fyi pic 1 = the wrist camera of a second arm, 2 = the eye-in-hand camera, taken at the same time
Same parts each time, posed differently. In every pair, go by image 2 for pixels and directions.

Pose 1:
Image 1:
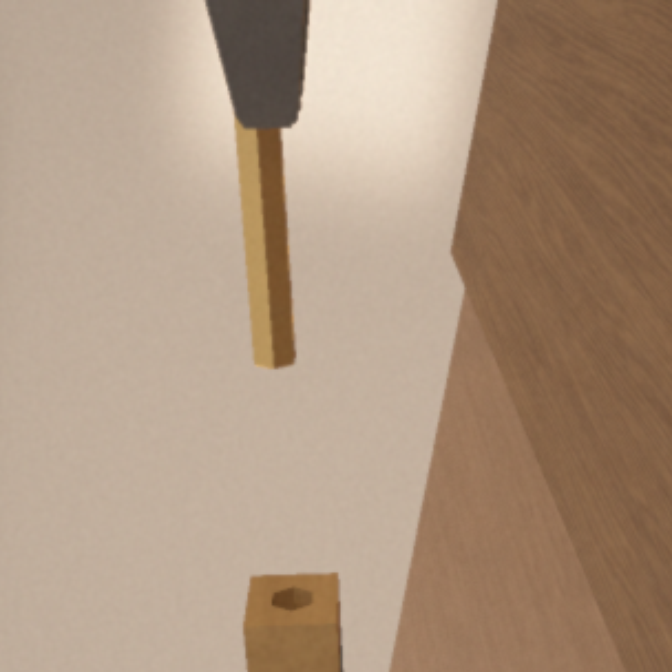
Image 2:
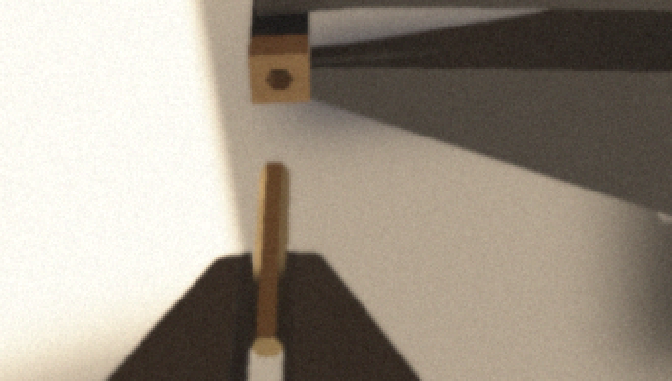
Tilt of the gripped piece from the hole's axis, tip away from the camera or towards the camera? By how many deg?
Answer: 0°
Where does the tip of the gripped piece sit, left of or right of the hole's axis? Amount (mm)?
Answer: 0 mm
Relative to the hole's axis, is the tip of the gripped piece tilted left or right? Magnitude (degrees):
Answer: 0°
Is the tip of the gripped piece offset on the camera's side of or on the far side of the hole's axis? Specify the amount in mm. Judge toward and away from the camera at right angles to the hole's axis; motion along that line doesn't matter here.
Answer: 0 mm
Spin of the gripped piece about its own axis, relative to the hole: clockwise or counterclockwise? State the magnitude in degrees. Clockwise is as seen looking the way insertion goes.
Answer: 0°

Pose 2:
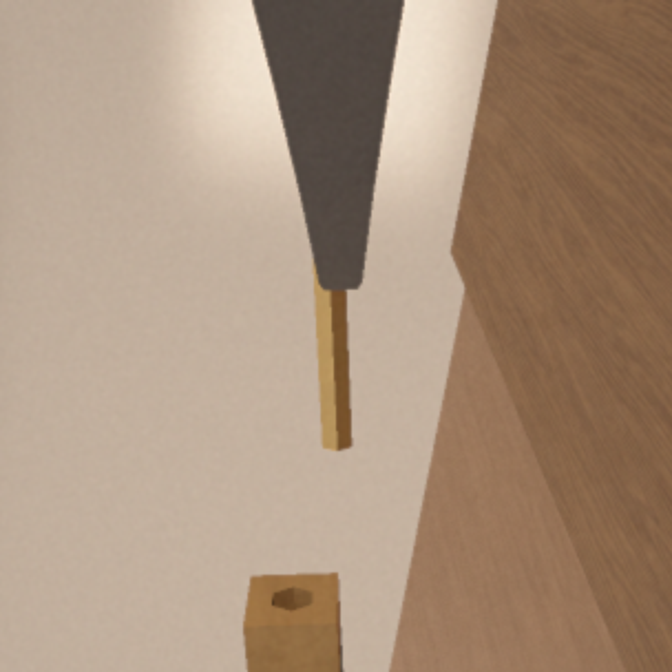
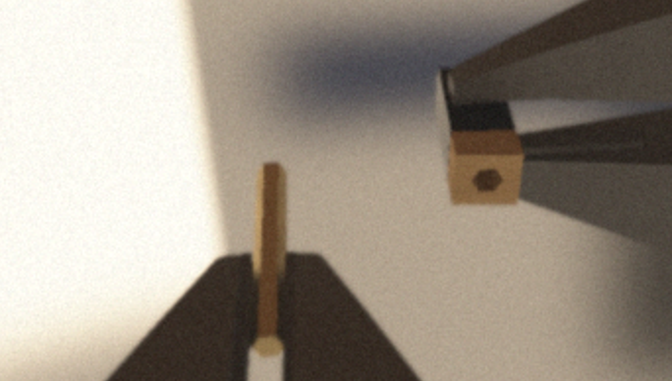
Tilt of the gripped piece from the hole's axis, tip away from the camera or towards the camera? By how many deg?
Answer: 0°
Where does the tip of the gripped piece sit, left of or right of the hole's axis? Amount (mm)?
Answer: 29 mm left
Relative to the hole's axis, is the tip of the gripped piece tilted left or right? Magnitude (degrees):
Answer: 1° left
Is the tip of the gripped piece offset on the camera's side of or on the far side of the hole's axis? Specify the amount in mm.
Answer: 7 mm to the camera's side
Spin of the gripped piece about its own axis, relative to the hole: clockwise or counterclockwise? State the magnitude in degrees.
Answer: 1° counterclockwise

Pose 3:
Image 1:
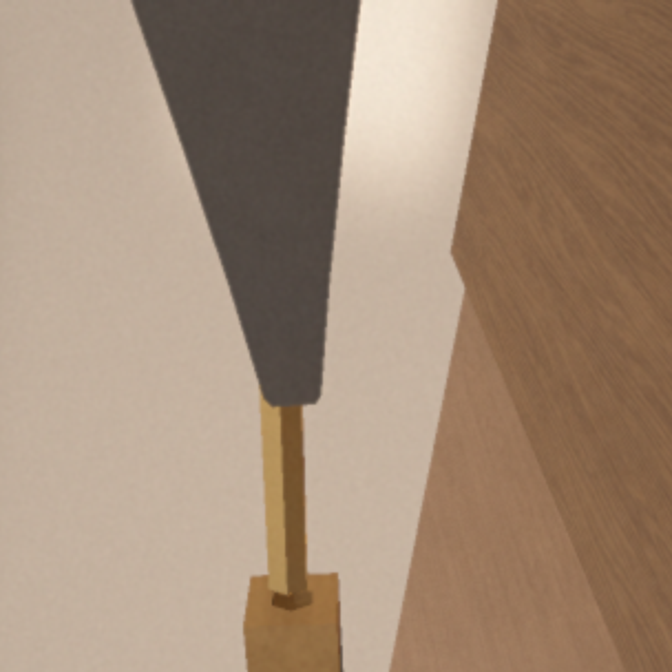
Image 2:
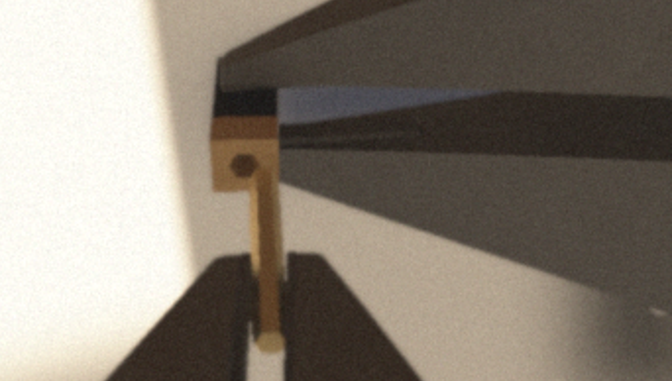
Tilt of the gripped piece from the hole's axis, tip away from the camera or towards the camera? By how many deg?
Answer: 2° away
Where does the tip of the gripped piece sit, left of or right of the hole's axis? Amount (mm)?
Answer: 3 mm right
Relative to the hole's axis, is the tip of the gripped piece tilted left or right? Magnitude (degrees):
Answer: 2° left
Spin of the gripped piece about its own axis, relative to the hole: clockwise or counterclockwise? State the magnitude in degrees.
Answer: 1° clockwise
